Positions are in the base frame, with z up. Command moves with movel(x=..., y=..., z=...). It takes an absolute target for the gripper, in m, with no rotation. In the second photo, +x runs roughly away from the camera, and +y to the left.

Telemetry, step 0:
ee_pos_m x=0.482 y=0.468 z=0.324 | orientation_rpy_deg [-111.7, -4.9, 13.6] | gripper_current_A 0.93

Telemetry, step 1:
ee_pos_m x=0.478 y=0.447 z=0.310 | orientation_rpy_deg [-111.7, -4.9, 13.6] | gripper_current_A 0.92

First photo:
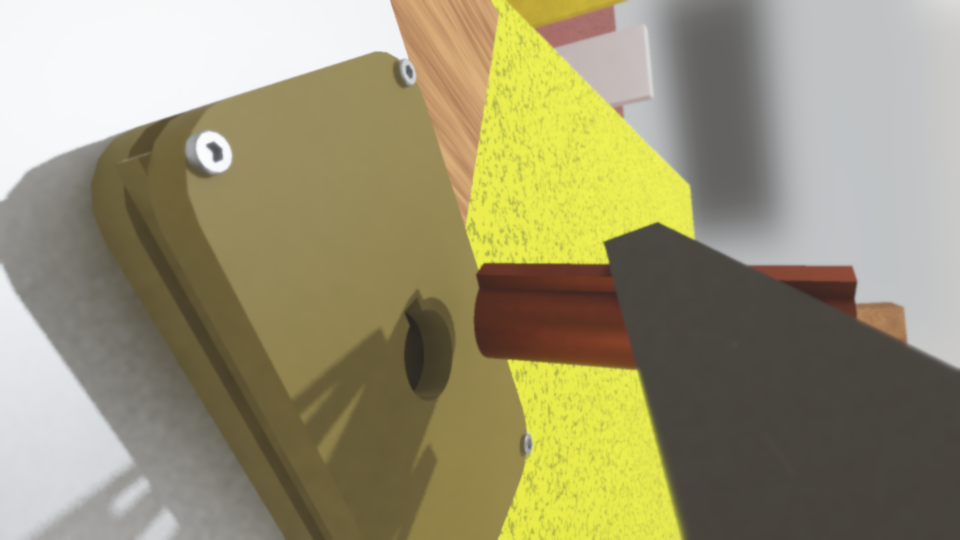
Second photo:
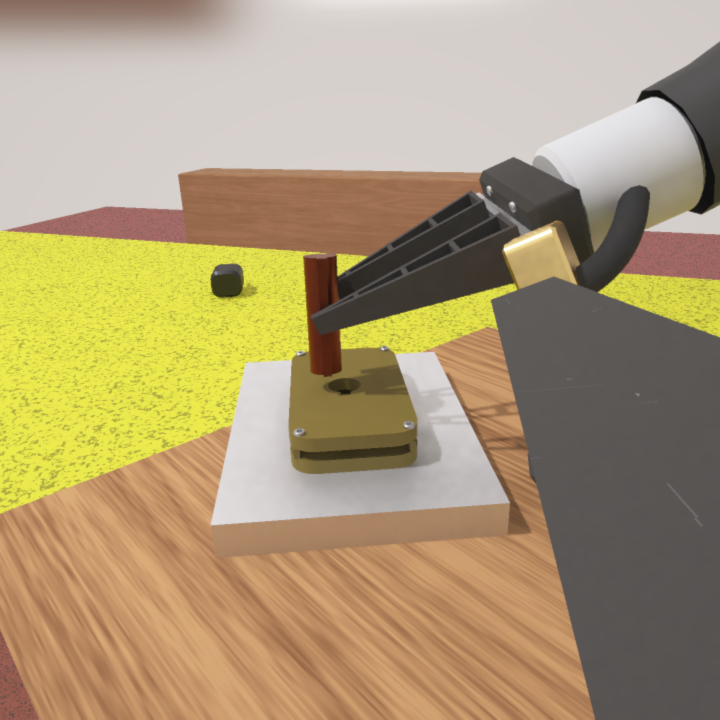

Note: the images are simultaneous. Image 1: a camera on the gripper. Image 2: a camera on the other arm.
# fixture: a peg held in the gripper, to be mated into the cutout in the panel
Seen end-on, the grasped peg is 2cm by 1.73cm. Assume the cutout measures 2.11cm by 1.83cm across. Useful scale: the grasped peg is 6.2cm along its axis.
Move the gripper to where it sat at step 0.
movel(x=0.482, y=0.468, z=0.324)
